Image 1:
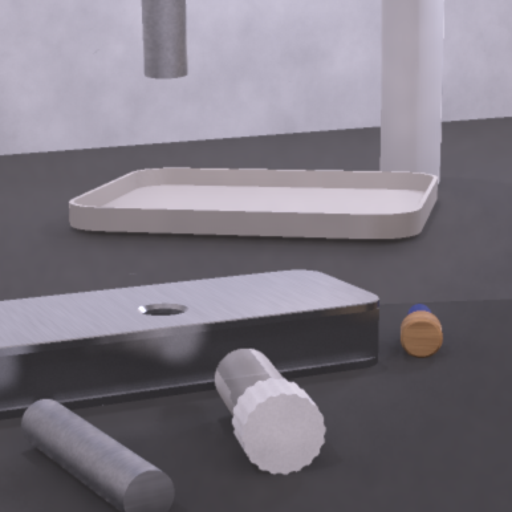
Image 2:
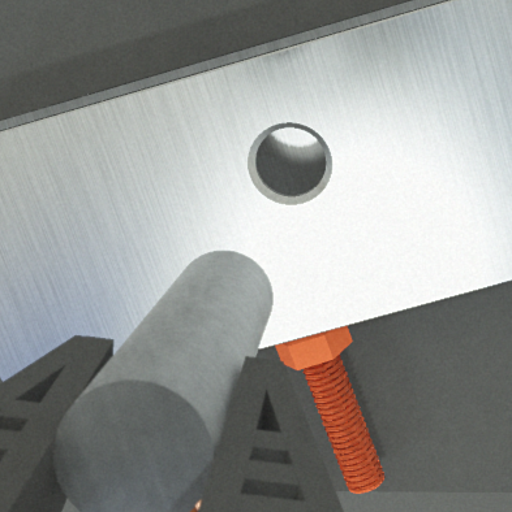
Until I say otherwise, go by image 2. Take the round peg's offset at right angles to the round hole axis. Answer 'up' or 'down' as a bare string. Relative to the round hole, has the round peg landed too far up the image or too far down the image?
down
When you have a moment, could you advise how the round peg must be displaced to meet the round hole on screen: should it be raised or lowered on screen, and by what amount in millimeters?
Raised, 1 mm
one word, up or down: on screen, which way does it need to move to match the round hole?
up
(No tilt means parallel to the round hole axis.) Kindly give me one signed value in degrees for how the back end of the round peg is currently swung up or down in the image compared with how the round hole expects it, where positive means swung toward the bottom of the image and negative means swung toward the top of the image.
-8°
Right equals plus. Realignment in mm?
3 mm
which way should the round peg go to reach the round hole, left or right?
right
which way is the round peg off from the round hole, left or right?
left
